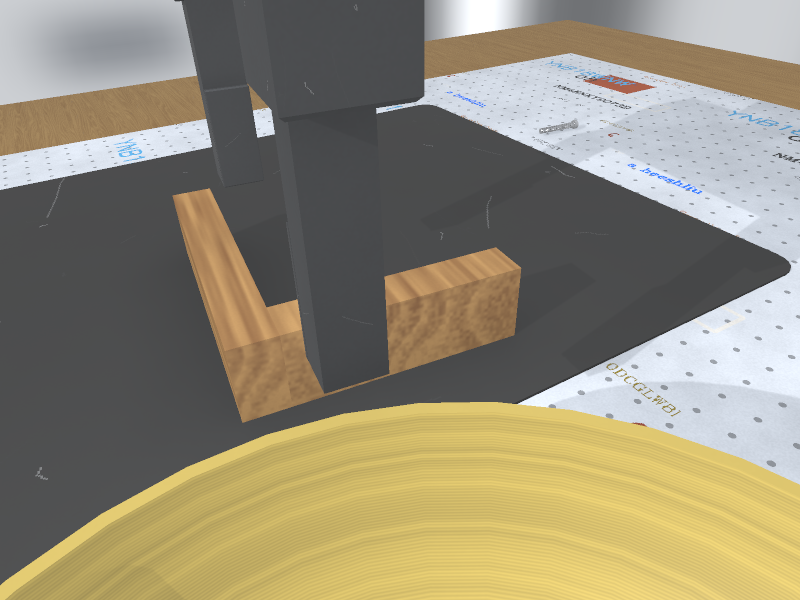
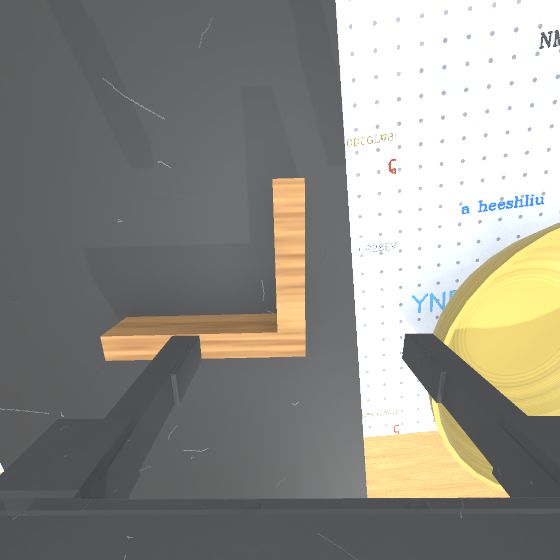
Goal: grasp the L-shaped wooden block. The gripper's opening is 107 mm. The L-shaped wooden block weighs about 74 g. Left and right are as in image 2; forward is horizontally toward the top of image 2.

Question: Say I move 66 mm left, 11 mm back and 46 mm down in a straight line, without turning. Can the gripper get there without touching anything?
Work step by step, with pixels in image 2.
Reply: Path of the gripper's tip: (301, 346) to (202, 327)
Height above the table: 60 mm to 14 mm
After 52 mm, a finger hits the L-shaped wooden block at (147, 335).
Answer: No
